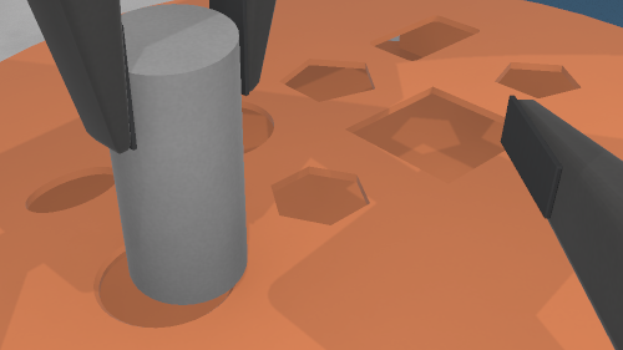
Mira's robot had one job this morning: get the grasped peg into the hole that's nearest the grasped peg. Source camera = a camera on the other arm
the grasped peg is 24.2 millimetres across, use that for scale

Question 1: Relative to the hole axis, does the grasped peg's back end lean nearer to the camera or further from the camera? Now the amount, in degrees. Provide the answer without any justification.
6° nearer
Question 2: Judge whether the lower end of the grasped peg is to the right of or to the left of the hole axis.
Right
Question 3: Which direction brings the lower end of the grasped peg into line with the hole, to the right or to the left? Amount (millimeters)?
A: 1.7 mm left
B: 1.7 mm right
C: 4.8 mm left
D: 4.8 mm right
C
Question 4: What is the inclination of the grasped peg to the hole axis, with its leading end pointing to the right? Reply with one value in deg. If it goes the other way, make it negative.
-1
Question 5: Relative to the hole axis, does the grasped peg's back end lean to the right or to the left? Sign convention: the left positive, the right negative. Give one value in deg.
-1
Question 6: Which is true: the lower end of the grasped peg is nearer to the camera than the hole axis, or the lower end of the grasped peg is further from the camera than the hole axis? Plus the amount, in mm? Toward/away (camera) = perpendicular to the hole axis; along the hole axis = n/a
1.1 mm further
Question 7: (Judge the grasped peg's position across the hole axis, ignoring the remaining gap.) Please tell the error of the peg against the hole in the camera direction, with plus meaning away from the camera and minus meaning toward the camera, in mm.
+1.1 mm
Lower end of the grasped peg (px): [188, 259]
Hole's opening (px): [166, 275]
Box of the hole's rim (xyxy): [98, 233, 233, 324]
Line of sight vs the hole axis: 50°
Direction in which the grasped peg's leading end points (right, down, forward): [0.02, 0.82, 0.57]
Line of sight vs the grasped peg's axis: 45°
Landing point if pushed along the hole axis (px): [189, 268]
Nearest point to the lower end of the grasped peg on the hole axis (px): [164, 266]
